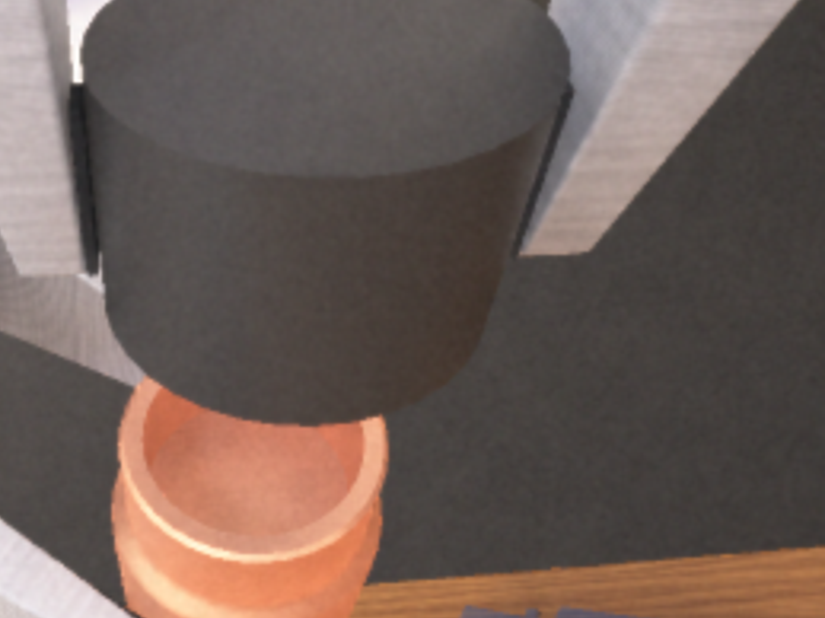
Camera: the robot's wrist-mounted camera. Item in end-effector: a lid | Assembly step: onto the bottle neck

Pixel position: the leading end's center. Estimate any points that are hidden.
(290, 287)
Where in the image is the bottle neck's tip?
(252, 436)
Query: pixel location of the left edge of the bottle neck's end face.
(125, 421)
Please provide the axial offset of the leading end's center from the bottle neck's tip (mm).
22
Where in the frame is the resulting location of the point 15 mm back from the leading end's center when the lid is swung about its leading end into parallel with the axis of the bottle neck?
(309, 152)
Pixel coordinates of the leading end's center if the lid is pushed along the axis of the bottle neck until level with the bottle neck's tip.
(272, 421)
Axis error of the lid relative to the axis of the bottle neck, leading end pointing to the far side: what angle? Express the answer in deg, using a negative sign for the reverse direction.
-9.0
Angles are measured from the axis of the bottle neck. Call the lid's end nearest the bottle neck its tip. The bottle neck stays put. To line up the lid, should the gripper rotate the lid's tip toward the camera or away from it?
Rotate the tip 9.0° away from the camera.
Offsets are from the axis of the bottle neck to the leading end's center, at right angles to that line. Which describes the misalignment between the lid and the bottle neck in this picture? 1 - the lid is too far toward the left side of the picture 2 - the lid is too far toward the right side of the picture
2
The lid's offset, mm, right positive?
2 mm
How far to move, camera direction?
2 mm toward the camera.
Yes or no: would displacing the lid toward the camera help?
Yes
